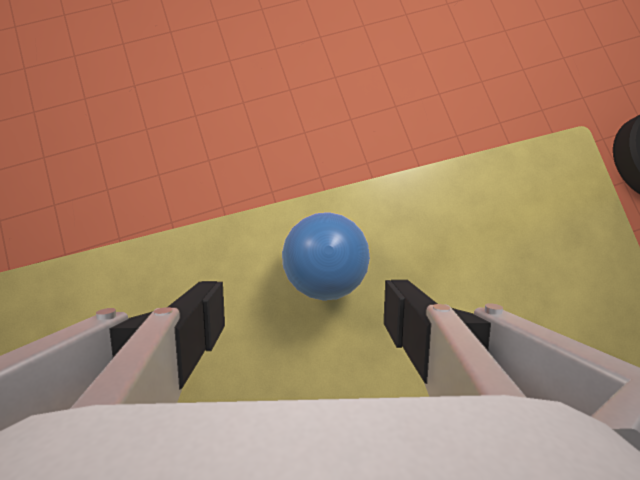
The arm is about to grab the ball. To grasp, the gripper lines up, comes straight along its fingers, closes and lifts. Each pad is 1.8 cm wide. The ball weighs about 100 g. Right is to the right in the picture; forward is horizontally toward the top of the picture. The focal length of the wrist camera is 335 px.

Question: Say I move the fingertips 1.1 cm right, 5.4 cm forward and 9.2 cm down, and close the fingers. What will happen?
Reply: The fingers miss it, and close on air.

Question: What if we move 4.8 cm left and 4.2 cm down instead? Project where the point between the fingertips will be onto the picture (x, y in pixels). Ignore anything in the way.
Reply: (210, 301)

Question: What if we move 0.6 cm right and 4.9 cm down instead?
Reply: (316, 300)

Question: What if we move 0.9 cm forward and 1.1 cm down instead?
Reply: (305, 279)

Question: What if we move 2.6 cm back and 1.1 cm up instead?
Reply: (304, 380)
